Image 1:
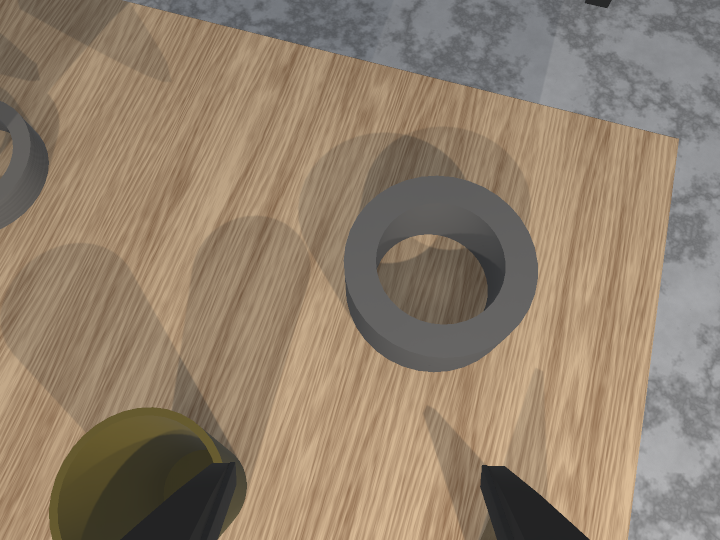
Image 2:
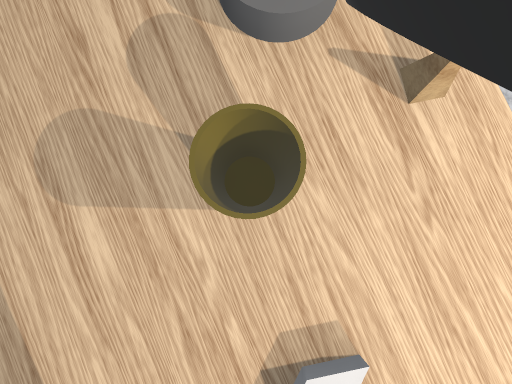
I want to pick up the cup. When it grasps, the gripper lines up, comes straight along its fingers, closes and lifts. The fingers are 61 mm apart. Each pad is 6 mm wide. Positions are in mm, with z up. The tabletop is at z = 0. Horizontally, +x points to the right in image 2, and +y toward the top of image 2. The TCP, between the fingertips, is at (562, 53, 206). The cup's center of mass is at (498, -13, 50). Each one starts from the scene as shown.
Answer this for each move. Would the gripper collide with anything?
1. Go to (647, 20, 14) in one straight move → No.
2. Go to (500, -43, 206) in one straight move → No.
